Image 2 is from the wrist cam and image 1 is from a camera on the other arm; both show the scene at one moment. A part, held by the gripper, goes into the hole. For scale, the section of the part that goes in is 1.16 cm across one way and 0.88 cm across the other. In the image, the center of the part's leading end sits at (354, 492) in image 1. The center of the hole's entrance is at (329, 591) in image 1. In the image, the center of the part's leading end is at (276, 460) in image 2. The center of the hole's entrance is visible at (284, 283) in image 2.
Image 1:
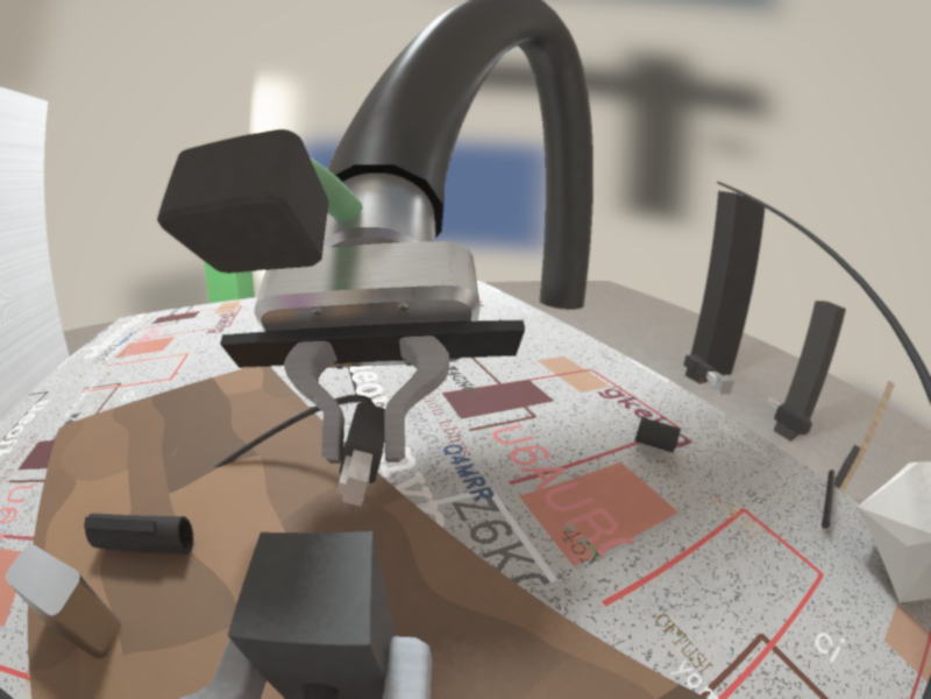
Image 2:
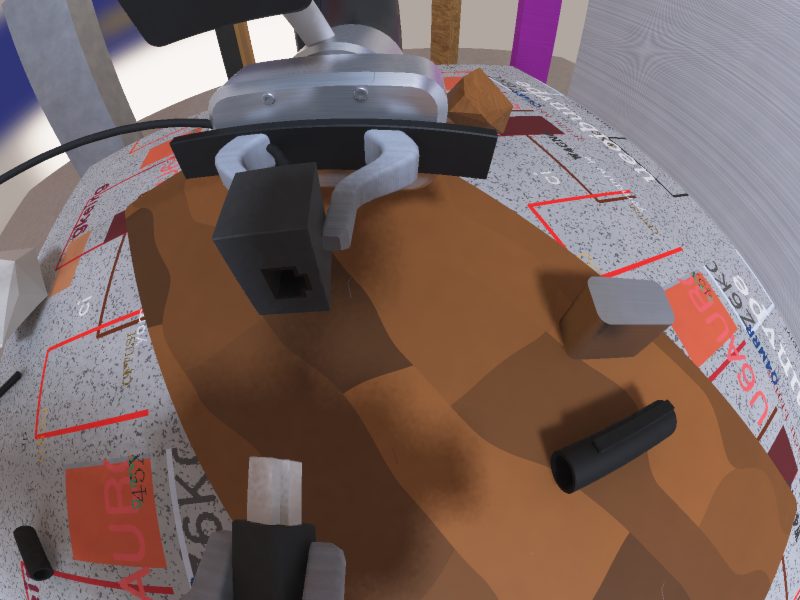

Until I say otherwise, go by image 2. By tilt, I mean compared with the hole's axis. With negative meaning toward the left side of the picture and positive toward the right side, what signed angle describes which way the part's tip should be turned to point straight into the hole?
-3.4°
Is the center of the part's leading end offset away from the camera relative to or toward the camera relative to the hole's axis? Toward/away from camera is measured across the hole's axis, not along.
Away
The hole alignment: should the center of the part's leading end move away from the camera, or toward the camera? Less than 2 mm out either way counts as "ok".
Toward
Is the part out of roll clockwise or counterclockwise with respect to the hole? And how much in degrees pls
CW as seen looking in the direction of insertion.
Counterclockwise, 19.0 degrees
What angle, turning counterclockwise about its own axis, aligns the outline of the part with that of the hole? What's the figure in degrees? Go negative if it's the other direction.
-19.0
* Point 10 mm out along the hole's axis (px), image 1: (333, 559)
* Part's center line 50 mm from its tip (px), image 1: (370, 415)
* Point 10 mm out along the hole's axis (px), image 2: (281, 317)
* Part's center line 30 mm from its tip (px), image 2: (275, 583)
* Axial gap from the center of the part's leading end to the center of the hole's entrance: 43.8 mm
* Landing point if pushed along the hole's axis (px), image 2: (284, 296)
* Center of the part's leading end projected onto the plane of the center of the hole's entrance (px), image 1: (343, 605)
